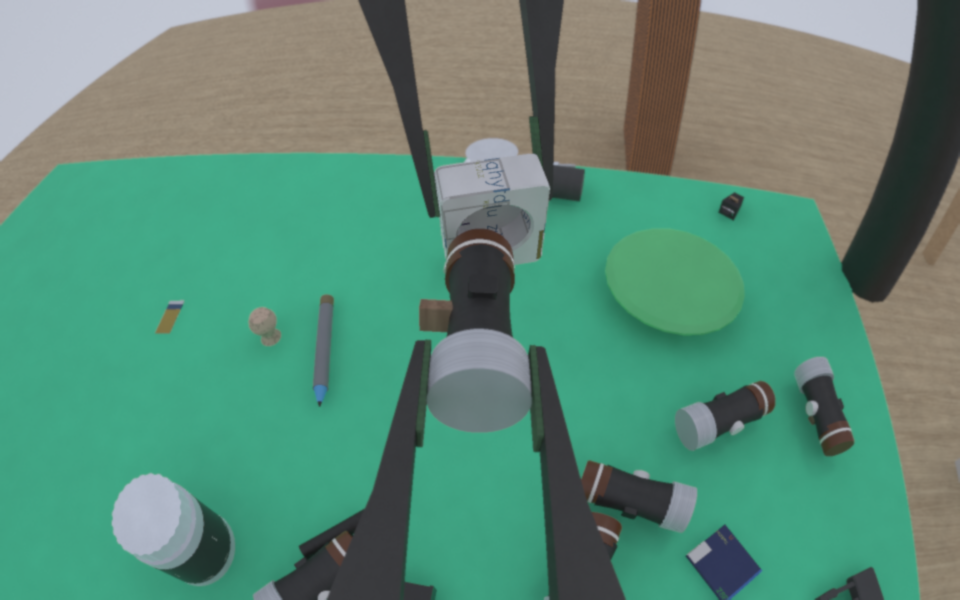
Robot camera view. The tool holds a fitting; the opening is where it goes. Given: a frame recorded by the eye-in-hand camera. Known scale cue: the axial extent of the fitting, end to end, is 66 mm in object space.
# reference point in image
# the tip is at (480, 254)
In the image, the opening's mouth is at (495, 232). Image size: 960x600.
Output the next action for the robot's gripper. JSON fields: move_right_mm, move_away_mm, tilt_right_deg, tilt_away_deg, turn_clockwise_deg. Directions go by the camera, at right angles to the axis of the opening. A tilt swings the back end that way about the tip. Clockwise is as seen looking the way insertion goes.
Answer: {"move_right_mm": 7.2, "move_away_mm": -2.9, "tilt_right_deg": 8, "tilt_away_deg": 18, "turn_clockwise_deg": 0}
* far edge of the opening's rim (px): (500, 254)
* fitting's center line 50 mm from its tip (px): (479, 358)
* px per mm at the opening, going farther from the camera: 1.8
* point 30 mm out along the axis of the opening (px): (513, 301)
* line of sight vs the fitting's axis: 36°
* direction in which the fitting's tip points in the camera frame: [0.00, -0.65, 0.76]
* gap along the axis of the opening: 5.8 mm
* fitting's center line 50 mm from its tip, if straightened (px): (510, 381)
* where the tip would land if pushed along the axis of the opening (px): (477, 242)
